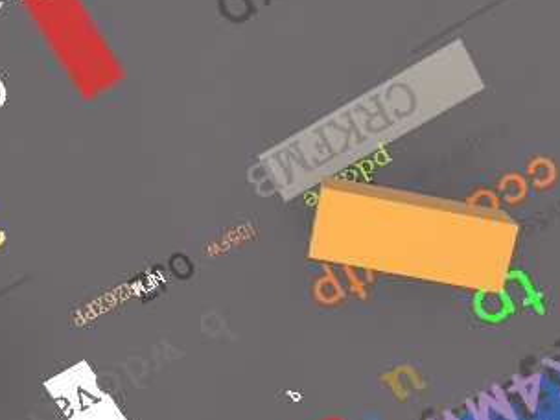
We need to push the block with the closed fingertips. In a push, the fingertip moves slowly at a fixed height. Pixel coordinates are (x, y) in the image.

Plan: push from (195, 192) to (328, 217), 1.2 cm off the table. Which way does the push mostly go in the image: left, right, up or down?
right

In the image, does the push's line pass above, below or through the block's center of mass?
Through it

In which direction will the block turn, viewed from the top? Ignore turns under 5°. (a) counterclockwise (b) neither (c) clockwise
b
